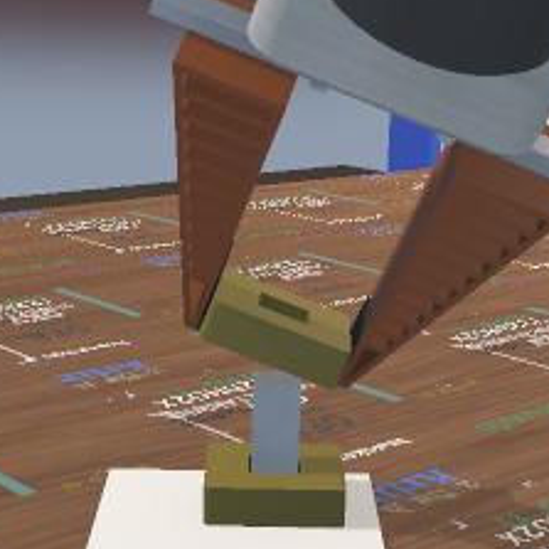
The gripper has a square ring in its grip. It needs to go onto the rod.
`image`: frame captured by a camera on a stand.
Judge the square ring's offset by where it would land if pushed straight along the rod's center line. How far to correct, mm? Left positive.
-2.6 mm
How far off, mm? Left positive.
2.6 mm
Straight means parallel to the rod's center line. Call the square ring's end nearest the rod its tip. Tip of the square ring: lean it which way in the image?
Right
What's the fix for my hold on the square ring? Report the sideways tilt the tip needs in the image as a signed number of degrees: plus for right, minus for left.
20°
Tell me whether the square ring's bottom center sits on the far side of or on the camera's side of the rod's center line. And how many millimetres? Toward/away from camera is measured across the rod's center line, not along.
Unclear from this view: somewhere between 2.0 mm to the camera's side and 10.0 mm to the far side. A closer look or another angle would help.
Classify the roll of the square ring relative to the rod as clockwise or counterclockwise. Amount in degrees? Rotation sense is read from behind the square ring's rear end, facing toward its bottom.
2° clockwise
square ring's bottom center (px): [269, 344]
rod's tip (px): [277, 377]
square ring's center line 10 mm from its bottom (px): [281, 314]
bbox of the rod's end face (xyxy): [253, 370, 301, 384]
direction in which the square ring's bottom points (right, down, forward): [-0.37, 0.87, 0.32]
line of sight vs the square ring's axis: 74°
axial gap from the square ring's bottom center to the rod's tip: 10.1 mm
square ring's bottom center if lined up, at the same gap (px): [278, 345]
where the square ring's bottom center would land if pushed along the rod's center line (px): [268, 376]
